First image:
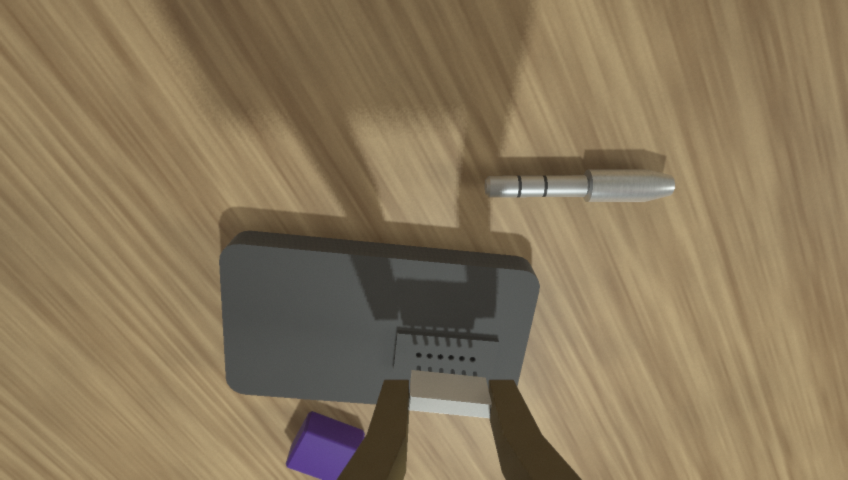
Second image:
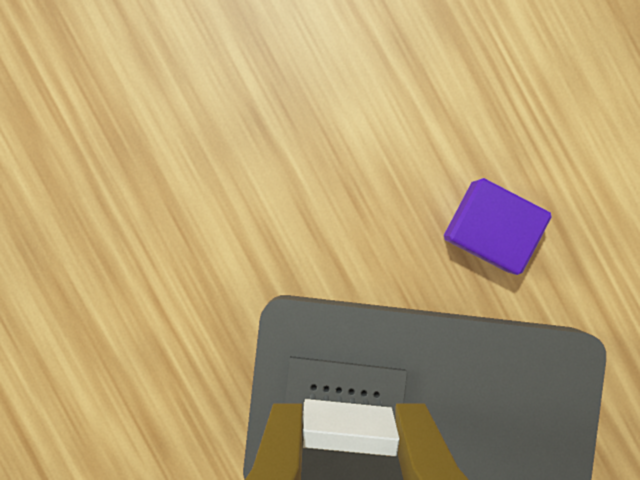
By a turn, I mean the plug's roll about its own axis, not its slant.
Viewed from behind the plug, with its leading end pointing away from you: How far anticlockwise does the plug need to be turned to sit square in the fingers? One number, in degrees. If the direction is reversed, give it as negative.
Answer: 6
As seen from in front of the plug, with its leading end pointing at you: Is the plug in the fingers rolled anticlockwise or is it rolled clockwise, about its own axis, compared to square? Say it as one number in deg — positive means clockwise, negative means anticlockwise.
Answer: -6
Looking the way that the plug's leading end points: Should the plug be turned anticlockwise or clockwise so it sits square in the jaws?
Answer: anticlockwise
